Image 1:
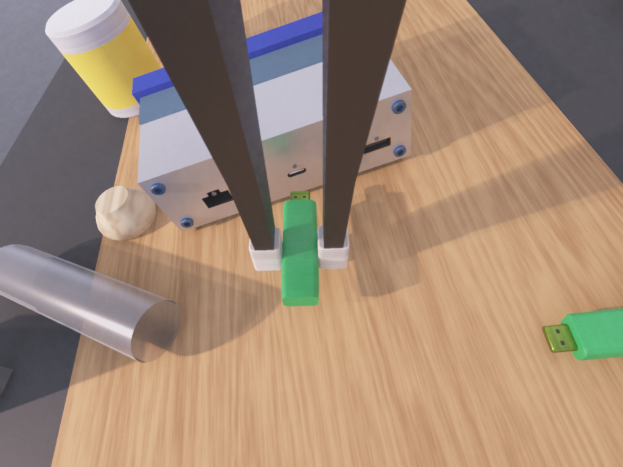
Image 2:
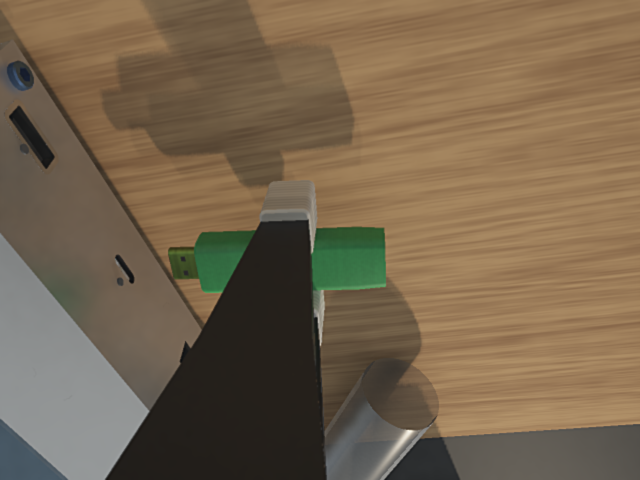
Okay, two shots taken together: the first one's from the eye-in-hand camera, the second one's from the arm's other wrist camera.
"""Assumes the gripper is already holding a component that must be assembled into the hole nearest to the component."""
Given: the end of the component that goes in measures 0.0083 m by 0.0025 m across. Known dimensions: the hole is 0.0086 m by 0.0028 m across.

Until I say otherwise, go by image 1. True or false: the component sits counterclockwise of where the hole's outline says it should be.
False.
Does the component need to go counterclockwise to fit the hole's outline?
Yes
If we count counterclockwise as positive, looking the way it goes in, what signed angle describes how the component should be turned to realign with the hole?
10.7°
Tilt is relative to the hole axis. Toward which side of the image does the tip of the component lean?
Right
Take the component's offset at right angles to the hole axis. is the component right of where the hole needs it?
no
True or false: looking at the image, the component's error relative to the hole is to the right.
False
